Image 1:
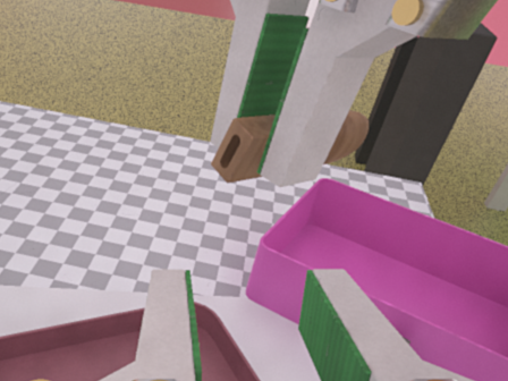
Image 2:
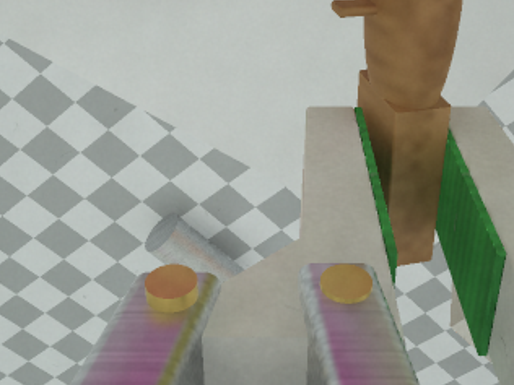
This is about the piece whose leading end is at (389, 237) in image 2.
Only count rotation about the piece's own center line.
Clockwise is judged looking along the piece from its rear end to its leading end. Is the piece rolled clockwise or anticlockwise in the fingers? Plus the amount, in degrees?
13.8° anticlockwise

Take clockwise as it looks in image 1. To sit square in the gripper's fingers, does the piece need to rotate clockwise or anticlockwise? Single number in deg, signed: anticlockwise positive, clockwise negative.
13.8
